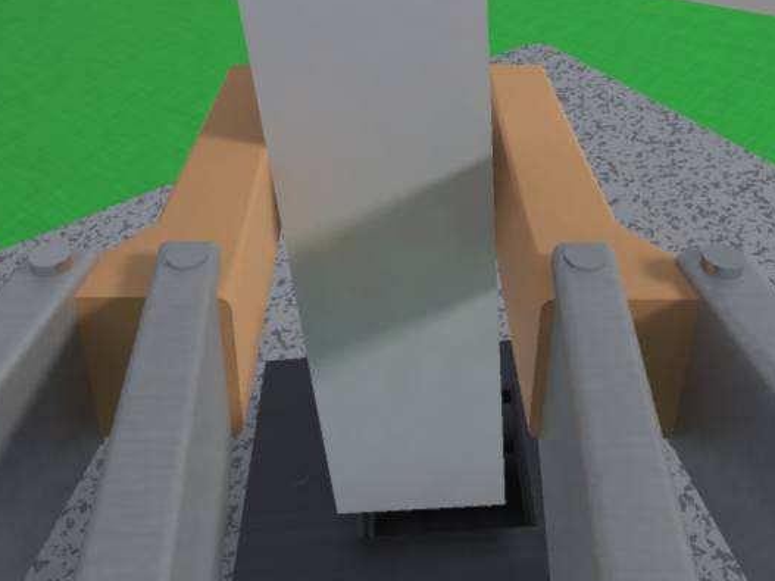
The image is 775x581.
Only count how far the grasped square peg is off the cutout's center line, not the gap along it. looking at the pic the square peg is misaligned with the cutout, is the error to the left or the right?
to the left
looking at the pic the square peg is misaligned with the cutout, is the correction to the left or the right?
to the right
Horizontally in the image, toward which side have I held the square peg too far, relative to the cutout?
The left.
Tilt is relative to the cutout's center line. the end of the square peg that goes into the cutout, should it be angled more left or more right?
right
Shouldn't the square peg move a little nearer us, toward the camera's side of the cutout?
No
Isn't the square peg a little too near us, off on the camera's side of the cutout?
Yes
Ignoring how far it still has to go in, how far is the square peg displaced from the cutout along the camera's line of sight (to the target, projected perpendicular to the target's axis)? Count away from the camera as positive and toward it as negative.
-0.7 mm
